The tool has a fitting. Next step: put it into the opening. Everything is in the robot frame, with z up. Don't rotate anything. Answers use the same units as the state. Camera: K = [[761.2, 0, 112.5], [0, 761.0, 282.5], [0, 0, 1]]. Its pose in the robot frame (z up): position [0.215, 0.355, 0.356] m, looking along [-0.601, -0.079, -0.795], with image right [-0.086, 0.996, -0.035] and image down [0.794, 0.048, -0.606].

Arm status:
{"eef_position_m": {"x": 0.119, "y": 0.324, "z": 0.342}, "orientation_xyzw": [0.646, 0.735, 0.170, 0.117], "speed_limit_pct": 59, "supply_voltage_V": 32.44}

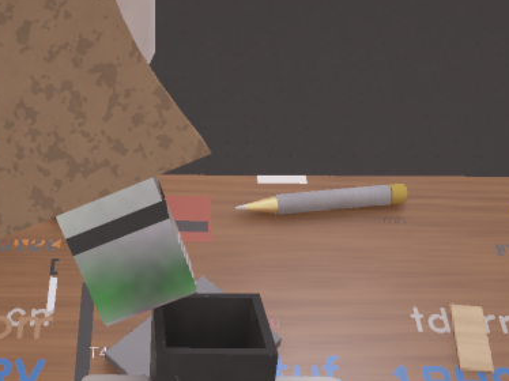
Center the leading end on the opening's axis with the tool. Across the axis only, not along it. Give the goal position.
{"x": 0.117, "y": 0.332, "z": 0.341}
